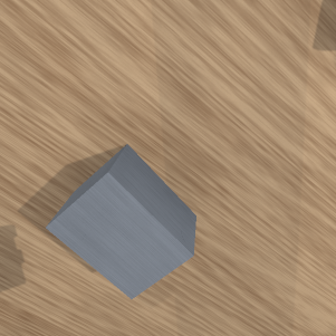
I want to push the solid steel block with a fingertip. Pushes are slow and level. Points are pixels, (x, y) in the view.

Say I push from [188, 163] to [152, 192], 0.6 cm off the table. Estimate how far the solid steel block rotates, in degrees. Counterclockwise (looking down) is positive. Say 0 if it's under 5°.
0
